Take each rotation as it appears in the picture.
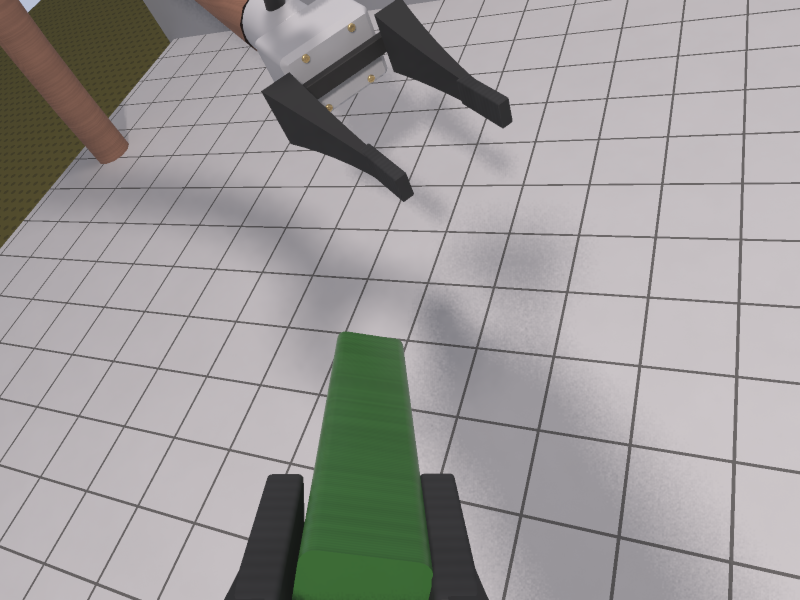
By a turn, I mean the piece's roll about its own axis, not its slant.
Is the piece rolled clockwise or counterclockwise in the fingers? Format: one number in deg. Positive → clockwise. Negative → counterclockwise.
8.7
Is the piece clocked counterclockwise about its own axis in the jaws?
no
